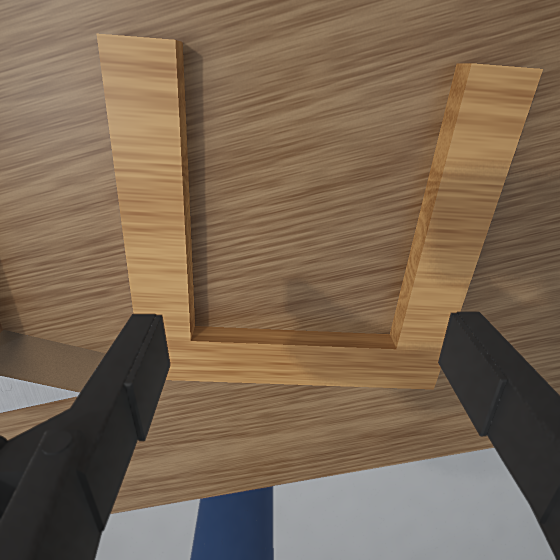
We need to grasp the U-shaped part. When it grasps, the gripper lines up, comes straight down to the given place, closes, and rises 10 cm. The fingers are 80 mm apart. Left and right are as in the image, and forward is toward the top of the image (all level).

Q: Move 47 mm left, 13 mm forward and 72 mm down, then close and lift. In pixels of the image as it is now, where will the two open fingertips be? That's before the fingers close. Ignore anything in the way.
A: (91, 215) and (277, 214)

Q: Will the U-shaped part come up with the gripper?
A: Yes.

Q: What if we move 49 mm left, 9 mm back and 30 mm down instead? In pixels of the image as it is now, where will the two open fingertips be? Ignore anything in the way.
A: (55, 311) and (275, 309)

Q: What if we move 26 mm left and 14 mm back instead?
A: (88, 378) and (351, 375)

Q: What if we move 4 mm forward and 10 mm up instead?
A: (156, 351) and (461, 349)
